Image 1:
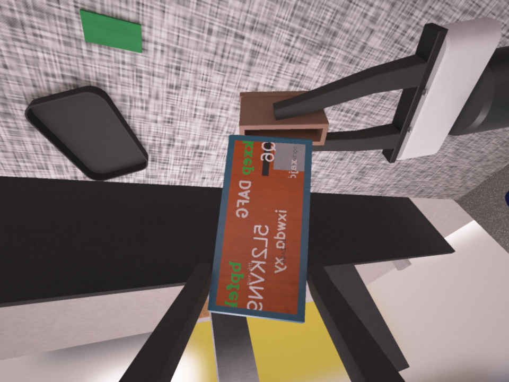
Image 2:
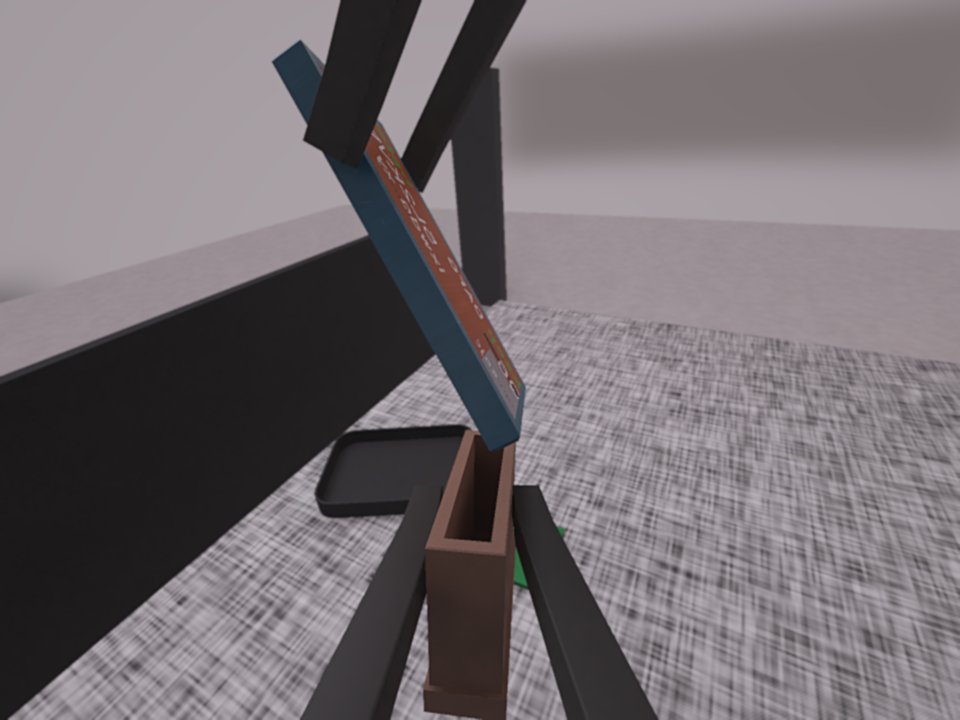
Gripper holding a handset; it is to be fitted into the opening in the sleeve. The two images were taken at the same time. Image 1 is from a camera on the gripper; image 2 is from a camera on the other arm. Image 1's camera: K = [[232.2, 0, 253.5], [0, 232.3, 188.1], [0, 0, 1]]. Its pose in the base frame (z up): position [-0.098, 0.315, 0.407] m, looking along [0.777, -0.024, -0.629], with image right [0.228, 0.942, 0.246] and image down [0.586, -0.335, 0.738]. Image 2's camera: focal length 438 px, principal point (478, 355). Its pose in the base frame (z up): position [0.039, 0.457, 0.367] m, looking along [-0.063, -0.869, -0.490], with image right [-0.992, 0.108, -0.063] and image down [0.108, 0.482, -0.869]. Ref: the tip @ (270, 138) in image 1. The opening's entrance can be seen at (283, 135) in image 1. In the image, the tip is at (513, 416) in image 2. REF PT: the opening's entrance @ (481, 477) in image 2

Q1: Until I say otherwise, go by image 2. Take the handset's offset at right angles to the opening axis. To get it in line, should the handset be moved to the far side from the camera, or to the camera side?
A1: To the camera side, 11.0 mm.
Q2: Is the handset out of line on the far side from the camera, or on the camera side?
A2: On the far side from the camera, 11.0 mm.
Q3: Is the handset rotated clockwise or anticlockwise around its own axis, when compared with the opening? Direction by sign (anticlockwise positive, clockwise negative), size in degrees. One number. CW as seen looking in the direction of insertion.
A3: 1
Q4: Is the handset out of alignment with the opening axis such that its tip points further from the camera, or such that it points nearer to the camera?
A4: nearer
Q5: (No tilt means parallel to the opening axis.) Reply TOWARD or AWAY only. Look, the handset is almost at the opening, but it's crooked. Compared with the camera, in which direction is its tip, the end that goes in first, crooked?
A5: TOWARD
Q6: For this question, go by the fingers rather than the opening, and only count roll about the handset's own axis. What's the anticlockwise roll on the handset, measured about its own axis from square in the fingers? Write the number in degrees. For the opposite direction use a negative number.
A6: 3
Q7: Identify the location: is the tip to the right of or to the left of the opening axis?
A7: right
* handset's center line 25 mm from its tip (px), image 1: (267, 170)
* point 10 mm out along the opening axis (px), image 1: (284, 143)
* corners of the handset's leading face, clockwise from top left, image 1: (231, 134), (310, 139), (308, 143), (232, 138)
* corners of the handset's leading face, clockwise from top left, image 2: (509, 399), (524, 391), (518, 440), (496, 451)
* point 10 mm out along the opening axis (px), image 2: (481, 450)
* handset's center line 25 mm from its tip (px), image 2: (478, 354)
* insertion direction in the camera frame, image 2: [-0.01, 0.96, 0.27]
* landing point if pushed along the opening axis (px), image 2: (511, 461)
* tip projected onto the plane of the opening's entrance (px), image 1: (269, 125)
